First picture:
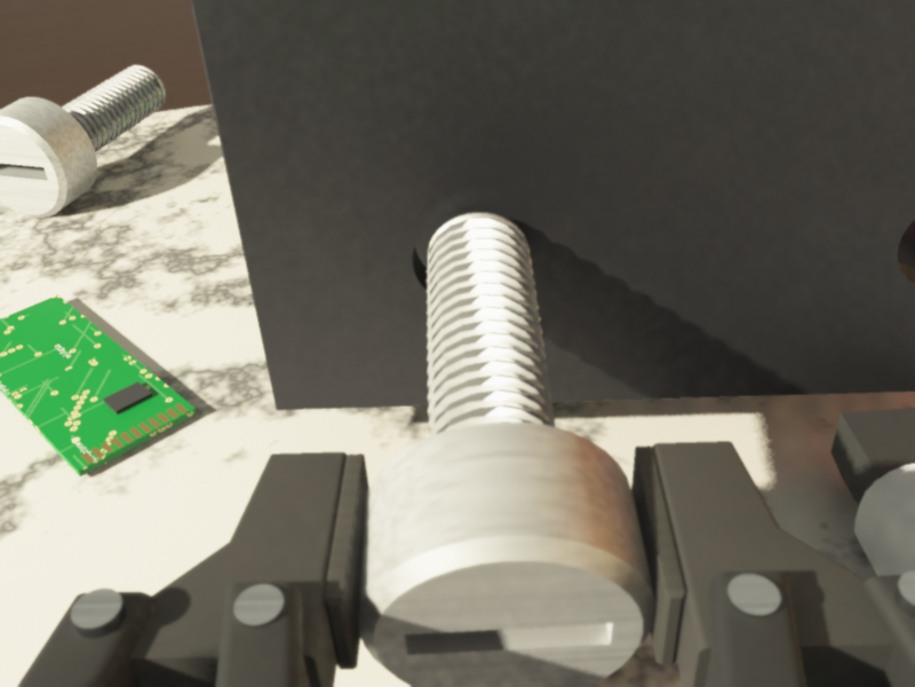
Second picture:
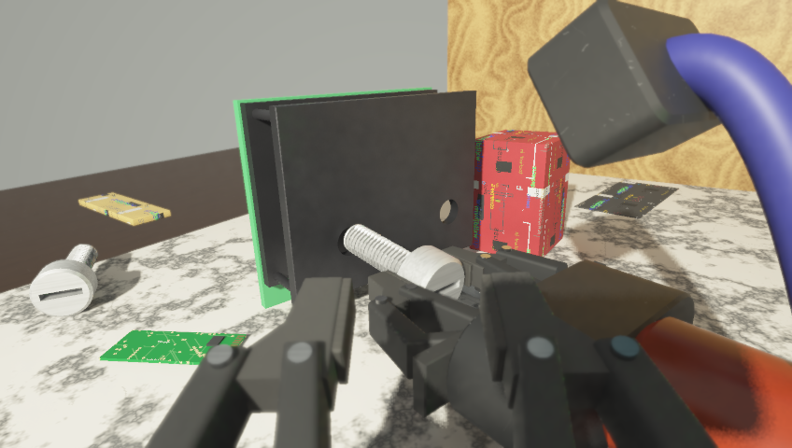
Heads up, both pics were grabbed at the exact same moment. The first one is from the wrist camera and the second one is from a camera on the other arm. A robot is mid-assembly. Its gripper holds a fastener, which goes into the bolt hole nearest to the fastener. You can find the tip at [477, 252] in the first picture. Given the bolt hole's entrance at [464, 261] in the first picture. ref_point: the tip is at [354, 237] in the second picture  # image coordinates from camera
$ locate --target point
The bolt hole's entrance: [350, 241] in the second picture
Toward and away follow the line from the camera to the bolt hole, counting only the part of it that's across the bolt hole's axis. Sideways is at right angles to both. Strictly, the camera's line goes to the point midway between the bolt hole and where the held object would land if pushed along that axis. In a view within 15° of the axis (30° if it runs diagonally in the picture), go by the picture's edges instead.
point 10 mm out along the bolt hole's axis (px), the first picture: [464, 295]
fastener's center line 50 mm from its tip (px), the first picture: [498, 516]
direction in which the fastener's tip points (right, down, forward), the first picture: [-0.03, -0.67, 0.74]
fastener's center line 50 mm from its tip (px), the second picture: [419, 276]
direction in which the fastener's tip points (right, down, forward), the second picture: [-0.66, -0.34, 0.67]
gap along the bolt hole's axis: 1.1 mm
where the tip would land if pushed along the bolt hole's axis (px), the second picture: [353, 236]
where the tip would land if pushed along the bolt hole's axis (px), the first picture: [477, 249]
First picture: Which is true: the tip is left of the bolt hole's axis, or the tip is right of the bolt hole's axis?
right
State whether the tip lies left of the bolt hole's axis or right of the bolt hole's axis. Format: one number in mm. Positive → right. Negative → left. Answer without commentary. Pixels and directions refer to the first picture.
2.1
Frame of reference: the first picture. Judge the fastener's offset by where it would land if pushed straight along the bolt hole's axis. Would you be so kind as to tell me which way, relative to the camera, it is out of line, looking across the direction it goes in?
Toward the camera
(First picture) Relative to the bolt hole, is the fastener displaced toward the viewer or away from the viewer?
Toward the viewer
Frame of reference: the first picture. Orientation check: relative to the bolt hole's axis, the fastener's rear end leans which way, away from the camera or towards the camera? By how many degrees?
away, 6.8°
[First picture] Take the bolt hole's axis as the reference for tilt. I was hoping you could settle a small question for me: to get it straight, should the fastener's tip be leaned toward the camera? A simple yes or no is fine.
No
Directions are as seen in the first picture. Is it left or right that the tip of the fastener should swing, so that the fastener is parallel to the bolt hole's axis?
right
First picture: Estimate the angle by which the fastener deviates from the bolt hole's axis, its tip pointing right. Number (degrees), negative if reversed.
-2.6
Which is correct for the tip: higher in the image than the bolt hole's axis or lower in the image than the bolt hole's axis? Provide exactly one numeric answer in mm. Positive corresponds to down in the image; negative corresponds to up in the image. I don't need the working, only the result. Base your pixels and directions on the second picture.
-2.9
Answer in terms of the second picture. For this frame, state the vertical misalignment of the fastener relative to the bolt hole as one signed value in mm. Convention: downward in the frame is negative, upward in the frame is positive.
+2.9 mm
